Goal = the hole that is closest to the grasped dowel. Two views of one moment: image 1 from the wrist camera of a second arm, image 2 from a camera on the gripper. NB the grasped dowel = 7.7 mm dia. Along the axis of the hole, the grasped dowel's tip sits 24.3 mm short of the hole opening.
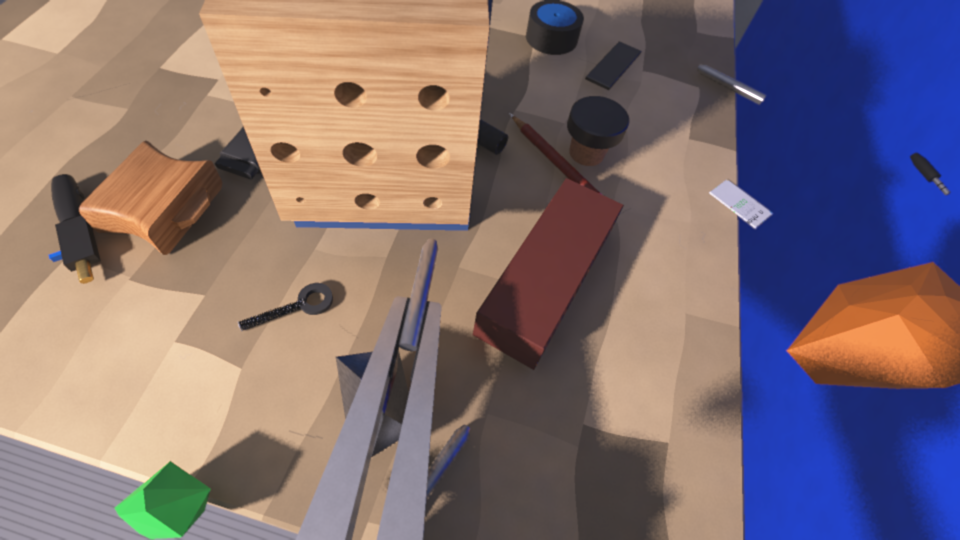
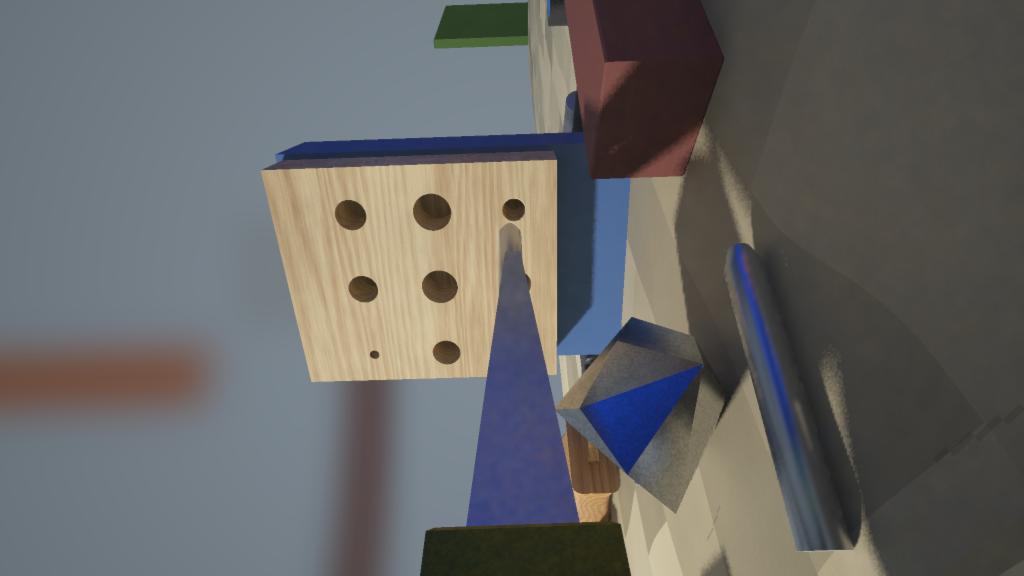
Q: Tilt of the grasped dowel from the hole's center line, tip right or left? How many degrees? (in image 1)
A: Right, 9.9°
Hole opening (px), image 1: (432, 203)

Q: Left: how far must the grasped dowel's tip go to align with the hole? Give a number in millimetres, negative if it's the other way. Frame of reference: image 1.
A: 0.3
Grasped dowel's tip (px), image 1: (432, 241)

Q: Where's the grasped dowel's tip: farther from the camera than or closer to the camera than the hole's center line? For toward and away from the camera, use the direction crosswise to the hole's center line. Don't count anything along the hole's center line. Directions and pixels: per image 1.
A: Closer

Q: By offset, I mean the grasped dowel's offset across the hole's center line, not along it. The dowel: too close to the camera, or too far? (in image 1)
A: Too close
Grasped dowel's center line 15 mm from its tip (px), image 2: (510, 249)
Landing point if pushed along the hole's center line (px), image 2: (509, 209)
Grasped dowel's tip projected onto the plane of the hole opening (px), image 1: (433, 201)
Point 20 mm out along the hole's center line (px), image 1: (431, 235)
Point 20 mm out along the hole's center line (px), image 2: (514, 225)
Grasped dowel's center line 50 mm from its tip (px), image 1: (410, 337)
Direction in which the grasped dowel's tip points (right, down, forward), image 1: [0.15, -0.83, 0.53]
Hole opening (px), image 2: (514, 209)
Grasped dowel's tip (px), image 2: (509, 228)

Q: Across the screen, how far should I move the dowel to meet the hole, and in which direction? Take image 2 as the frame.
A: 1.6 mm to the right

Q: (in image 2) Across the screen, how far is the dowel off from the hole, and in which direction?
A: 1.6 mm to the left
